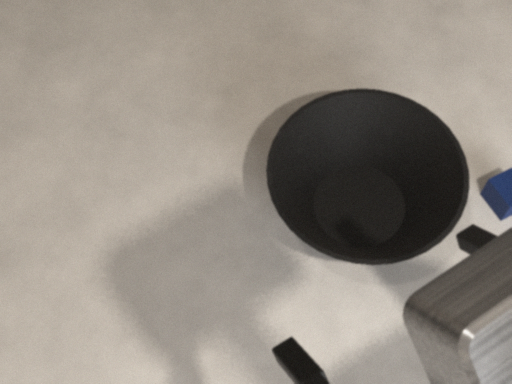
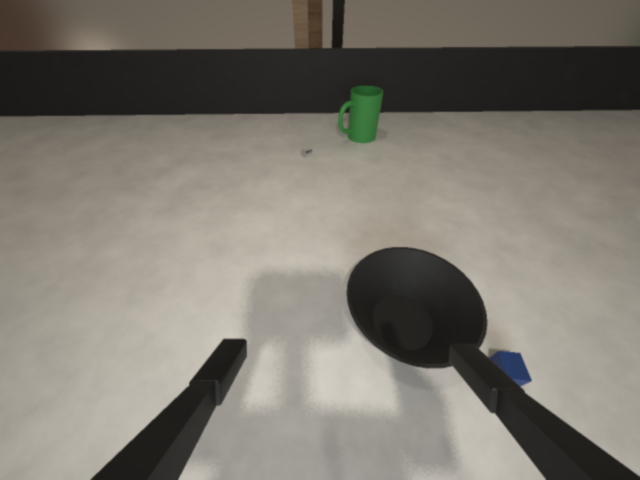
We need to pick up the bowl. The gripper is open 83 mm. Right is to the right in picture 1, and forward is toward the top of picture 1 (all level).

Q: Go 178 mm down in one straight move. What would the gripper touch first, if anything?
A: The table
